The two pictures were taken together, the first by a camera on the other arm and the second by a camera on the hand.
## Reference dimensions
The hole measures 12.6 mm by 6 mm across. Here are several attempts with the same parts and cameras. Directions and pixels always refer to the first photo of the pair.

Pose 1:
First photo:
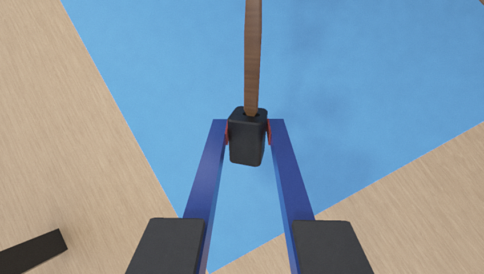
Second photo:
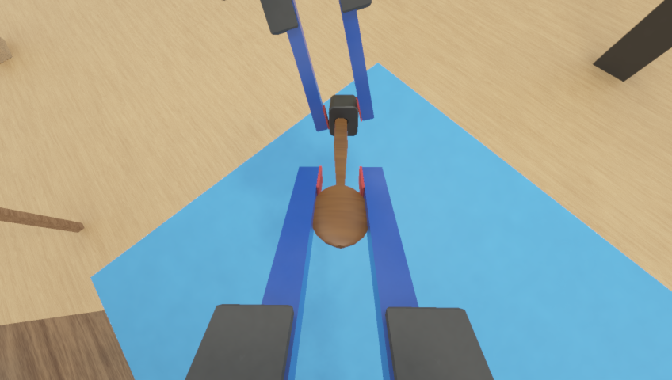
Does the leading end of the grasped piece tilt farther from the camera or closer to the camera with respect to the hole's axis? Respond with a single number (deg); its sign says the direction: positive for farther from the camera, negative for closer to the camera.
0
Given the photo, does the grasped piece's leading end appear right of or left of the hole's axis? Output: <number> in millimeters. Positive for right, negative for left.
-0.3
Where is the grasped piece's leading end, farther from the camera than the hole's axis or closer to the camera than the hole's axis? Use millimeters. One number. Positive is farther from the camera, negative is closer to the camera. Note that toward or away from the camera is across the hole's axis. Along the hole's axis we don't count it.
-2.1
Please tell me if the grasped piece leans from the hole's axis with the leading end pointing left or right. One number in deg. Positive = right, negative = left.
0
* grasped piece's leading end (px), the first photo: [250, 115]

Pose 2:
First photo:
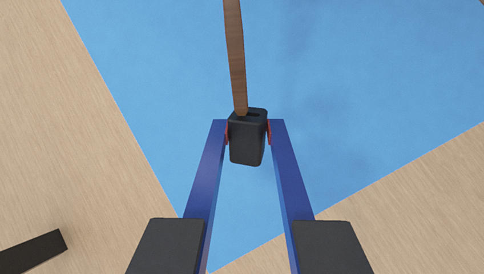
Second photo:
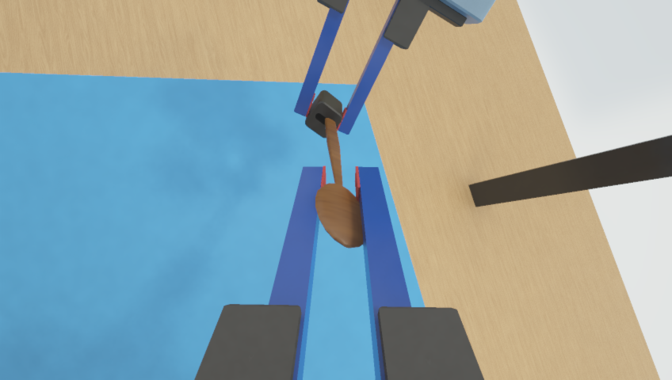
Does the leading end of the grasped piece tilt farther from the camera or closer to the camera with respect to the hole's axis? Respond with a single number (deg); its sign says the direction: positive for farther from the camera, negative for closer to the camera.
+2
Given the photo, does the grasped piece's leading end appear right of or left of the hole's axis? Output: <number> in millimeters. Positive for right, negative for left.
-6.6
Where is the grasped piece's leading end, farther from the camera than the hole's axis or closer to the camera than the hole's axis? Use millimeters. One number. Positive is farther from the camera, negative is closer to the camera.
-2.3
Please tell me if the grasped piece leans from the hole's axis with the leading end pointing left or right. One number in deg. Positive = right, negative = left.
+4
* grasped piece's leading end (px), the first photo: [241, 115]
